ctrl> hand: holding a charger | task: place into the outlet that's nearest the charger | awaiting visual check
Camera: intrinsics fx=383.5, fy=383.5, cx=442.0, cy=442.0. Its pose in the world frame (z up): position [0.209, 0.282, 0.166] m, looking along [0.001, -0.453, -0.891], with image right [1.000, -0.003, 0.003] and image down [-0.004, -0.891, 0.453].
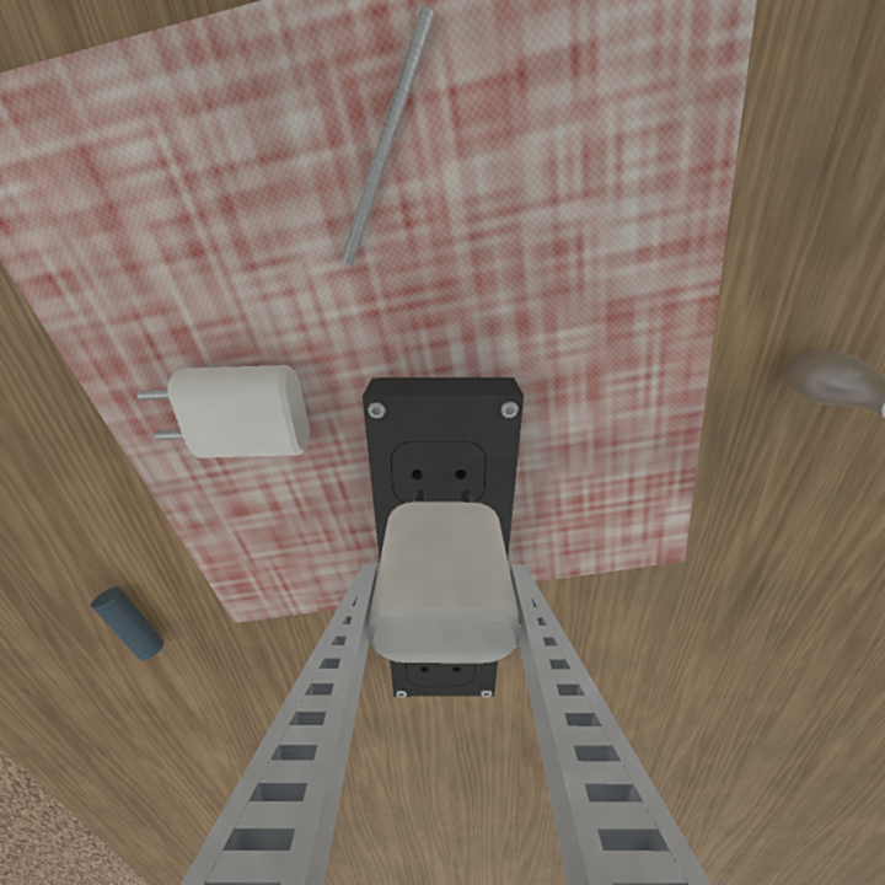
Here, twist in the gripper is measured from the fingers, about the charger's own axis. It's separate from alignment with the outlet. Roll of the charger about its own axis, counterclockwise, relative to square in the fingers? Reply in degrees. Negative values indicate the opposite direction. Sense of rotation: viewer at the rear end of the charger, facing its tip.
0
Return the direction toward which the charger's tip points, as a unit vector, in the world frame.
[0.00, 0.00, -1.00]
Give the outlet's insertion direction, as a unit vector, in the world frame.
[0.00, 0.00, -1.00]
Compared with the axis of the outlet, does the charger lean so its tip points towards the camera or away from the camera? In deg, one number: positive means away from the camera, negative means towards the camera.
0
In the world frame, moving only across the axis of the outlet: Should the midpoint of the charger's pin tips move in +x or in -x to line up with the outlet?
-x
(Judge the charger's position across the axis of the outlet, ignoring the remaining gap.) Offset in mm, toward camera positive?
-2 mm
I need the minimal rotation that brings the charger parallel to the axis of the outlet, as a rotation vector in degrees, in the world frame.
[0, 0, 0]
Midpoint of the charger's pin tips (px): (443, 494)
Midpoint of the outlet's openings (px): (438, 474)
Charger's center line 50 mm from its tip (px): (444, 591)
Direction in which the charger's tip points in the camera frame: [0.00, -0.45, 0.89]
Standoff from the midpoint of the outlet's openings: 12 mm
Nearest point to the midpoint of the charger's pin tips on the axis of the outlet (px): (438, 490)
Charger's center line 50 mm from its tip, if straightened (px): (444, 591)
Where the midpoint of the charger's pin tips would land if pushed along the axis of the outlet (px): (443, 478)
